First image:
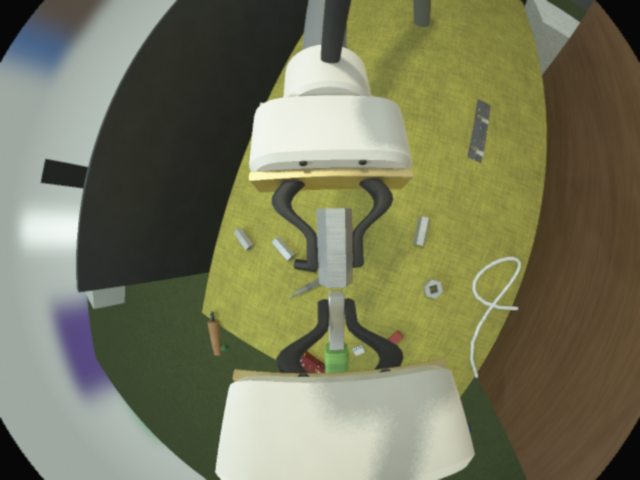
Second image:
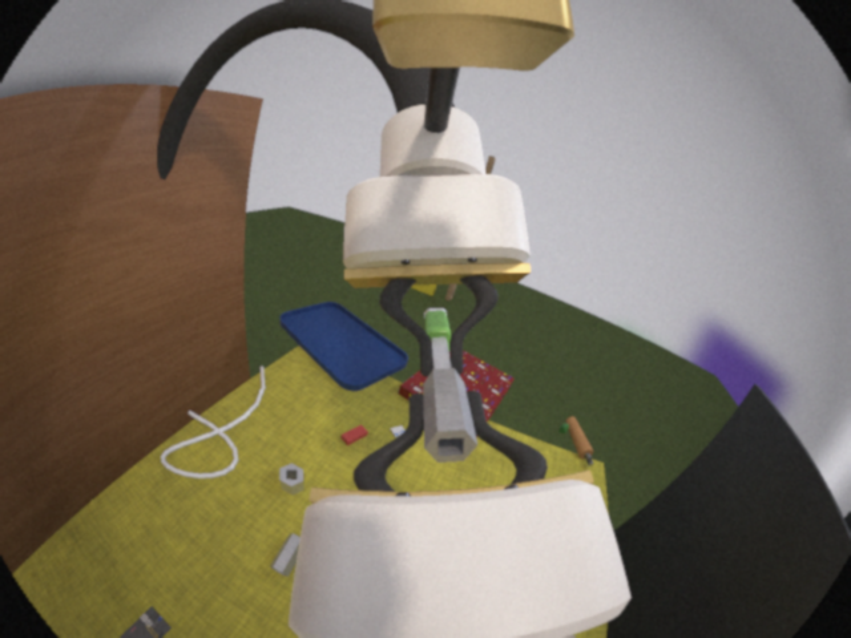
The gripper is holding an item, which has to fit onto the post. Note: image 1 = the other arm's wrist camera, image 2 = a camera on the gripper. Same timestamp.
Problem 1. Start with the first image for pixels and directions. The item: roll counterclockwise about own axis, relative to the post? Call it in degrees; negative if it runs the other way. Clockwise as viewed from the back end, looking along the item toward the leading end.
0
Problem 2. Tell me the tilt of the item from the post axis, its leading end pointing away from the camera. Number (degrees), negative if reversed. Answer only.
0
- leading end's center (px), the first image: [336, 283]
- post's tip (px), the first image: [336, 291]
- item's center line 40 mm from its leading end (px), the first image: [334, 216]
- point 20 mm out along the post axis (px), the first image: [335, 259]
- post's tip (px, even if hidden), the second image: [443, 378]
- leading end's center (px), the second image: [443, 383]
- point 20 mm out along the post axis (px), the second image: [445, 401]
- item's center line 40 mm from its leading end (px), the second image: [450, 438]
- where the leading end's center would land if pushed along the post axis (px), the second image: [443, 377]
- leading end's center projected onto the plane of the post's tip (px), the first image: [336, 291]
